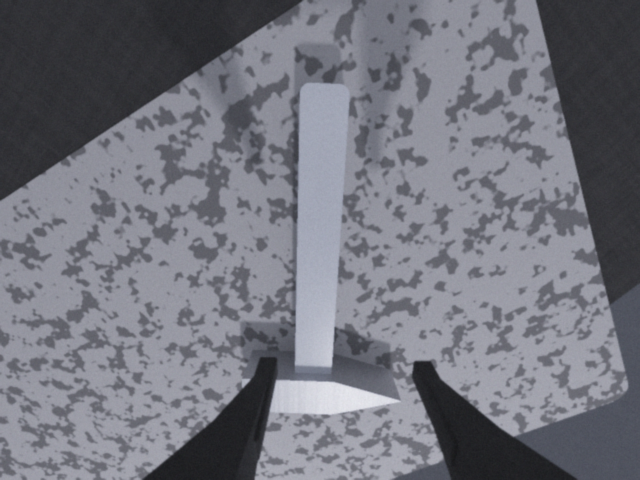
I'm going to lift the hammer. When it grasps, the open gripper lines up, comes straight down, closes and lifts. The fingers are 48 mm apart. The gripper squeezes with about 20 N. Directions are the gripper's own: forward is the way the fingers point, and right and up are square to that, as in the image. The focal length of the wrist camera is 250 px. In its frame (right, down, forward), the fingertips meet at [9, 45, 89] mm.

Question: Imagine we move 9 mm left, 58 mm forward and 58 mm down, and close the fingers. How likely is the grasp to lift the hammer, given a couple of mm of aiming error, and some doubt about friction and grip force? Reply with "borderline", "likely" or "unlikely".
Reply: unlikely

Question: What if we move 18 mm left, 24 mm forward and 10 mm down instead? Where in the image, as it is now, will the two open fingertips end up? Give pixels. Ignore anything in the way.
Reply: [248, 343] and [352, 345]

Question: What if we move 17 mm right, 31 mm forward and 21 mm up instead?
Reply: [324, 276] and [430, 278]

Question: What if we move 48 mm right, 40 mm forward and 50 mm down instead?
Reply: [375, 386] and [460, 388]

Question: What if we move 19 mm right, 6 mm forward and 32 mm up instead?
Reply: [334, 278] and [473, 281]

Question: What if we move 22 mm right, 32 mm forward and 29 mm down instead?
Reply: [332, 365] and [426, 367]
